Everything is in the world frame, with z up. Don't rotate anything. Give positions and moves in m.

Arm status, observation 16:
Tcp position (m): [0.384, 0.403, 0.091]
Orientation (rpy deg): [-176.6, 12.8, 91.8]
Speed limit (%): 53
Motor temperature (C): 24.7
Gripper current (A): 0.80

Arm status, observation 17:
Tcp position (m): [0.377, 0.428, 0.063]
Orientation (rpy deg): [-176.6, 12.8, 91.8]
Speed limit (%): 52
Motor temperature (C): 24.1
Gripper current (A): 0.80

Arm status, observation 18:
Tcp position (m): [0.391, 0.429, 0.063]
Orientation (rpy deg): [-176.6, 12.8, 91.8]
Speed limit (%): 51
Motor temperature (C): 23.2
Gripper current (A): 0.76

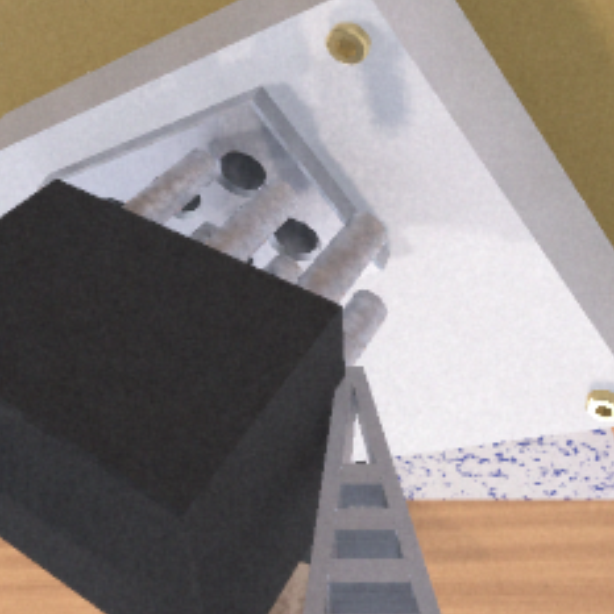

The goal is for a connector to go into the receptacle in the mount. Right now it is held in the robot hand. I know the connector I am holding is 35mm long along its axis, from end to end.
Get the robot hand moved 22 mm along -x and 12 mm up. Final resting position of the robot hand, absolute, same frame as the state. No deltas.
[0.369, 0.429, 0.075]
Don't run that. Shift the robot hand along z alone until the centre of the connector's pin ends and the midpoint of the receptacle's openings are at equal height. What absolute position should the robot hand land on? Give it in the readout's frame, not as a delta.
[0.391, 0.429, 0.058]
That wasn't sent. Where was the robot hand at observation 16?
[0.384, 0.403, 0.091]
